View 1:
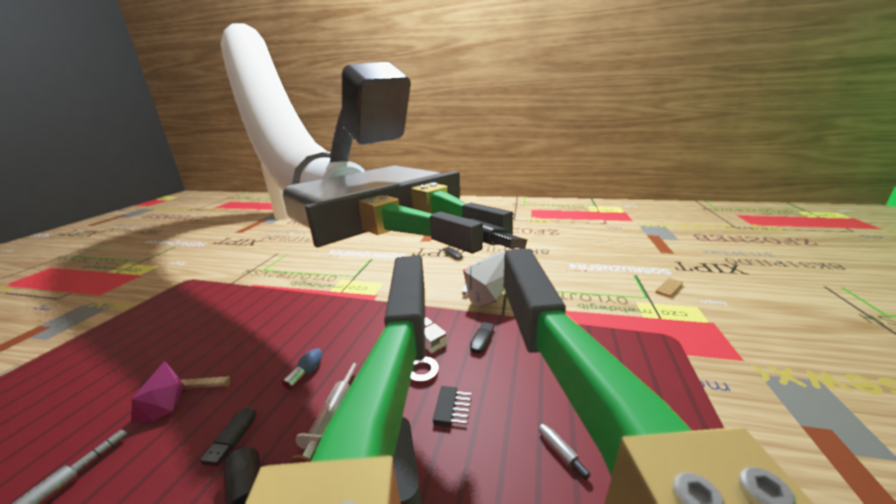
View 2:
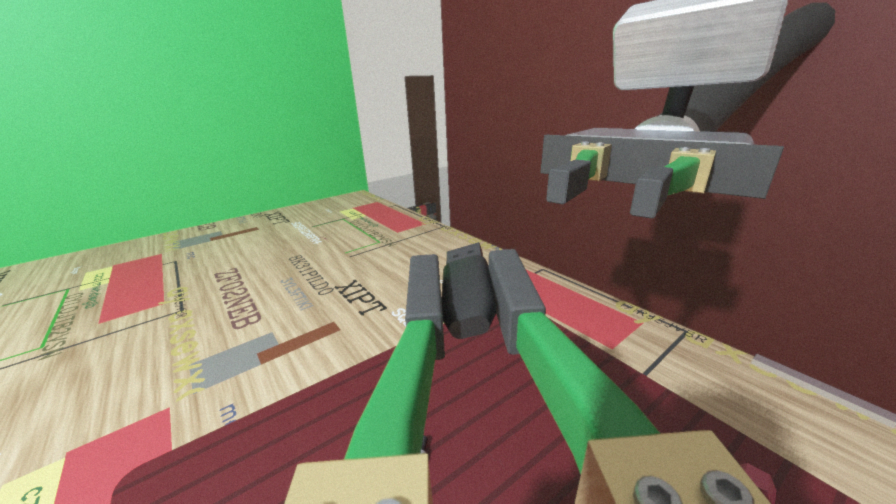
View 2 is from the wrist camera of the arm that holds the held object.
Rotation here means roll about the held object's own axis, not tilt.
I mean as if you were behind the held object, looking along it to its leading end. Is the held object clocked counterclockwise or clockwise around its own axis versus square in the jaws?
Counterclockwise

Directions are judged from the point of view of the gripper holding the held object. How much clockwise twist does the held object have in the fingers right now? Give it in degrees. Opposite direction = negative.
-16

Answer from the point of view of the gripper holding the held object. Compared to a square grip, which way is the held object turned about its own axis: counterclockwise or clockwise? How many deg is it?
Counterclockwise, 16°

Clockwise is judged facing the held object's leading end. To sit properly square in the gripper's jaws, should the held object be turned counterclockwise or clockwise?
Counterclockwise
